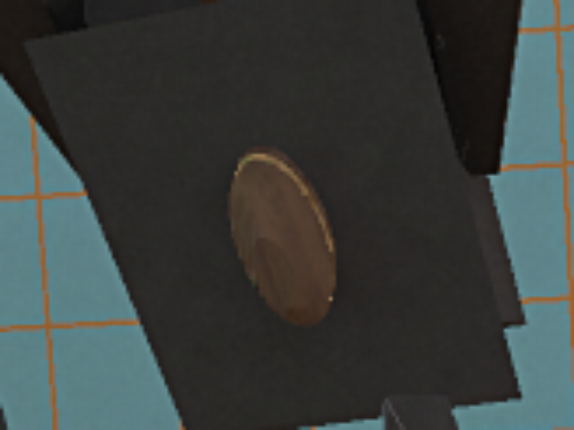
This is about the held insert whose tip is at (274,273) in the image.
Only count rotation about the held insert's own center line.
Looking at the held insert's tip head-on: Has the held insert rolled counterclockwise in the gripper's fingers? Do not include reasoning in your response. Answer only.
Yes

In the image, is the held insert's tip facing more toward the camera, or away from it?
Toward

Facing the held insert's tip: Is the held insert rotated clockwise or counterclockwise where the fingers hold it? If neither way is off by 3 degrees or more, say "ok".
Counterclockwise

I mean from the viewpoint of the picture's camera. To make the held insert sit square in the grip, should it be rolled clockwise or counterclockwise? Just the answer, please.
Clockwise
